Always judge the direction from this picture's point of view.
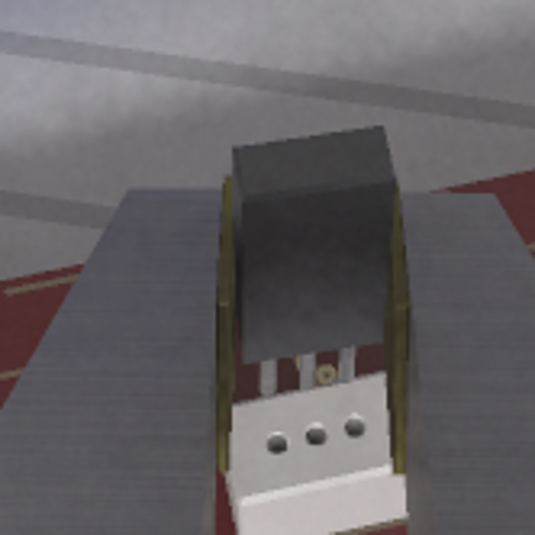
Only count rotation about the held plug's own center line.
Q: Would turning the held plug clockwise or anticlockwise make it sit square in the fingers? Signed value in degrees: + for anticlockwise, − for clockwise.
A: -10
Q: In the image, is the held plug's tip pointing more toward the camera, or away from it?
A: Away
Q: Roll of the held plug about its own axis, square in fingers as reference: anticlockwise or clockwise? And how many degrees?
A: 10° anticlockwise
